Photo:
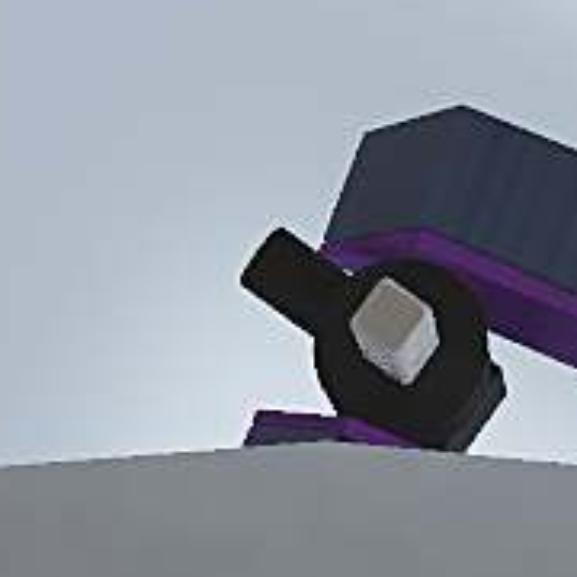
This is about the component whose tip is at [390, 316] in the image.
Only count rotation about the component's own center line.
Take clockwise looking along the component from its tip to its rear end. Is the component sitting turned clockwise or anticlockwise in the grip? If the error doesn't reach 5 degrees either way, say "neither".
Clockwise
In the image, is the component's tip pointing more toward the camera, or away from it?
Toward
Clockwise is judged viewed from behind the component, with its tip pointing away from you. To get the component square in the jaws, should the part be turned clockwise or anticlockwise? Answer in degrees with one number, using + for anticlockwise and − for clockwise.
-15
